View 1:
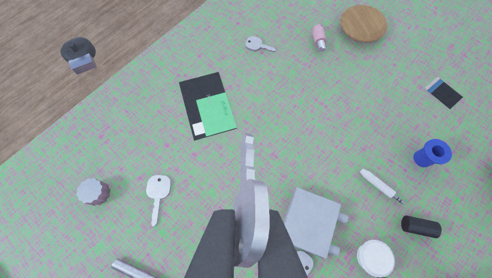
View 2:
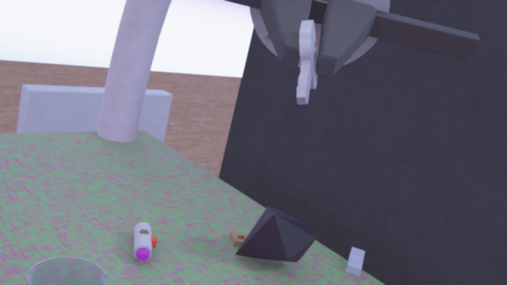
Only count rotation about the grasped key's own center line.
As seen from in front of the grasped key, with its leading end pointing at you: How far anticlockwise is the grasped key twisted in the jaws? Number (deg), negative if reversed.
19
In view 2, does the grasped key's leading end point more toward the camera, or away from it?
Toward
